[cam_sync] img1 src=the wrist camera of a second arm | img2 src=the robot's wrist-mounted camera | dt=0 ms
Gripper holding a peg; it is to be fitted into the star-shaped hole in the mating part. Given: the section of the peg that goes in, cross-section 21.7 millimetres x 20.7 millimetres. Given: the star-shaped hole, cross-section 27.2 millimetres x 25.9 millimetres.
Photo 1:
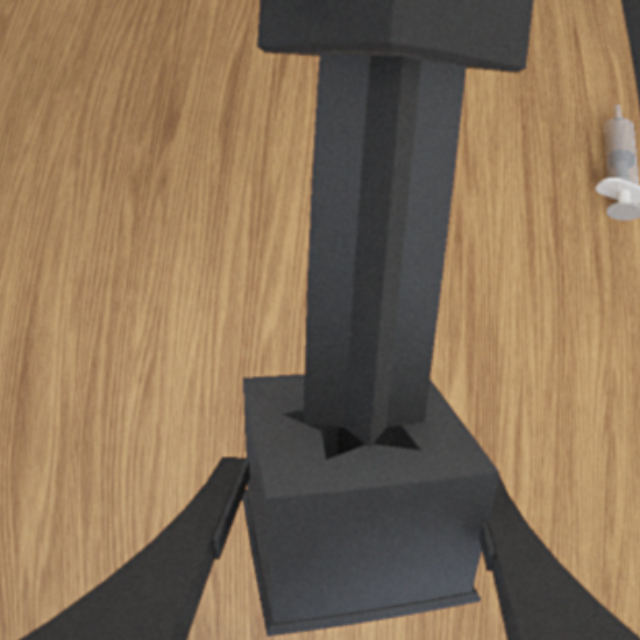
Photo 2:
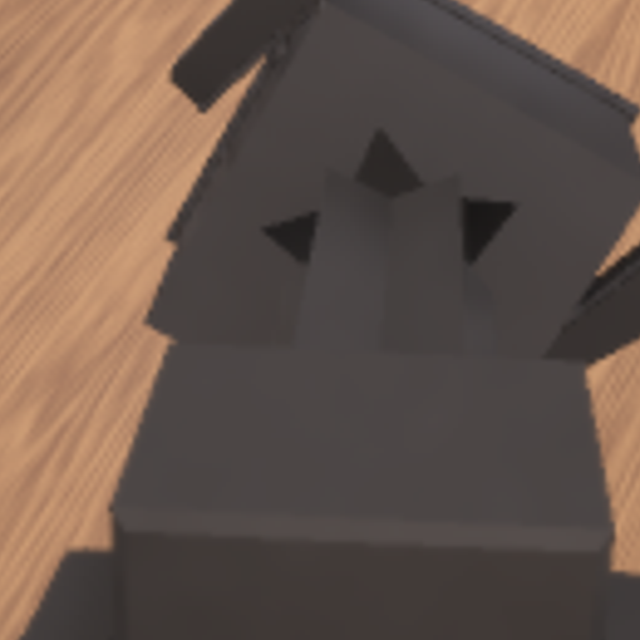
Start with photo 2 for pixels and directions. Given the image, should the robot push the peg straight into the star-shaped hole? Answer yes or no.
No. Roll the peg 28 degrees clockwise, as seen from its back end. Then slide it straight in.
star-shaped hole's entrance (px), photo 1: (358, 420)
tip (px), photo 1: (362, 412)
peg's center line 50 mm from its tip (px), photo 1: (384, 129)
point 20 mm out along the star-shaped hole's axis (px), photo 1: (365, 319)
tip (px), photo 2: (390, 256)
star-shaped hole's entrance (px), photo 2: (393, 256)
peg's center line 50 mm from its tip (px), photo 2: (374, 464)
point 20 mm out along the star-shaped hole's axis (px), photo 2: (388, 325)
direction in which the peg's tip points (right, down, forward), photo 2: [-0.01, -0.37, 0.93]
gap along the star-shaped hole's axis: 1.9 mm
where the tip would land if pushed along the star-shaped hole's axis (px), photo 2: (390, 250)
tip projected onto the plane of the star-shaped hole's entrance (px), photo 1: (362, 421)
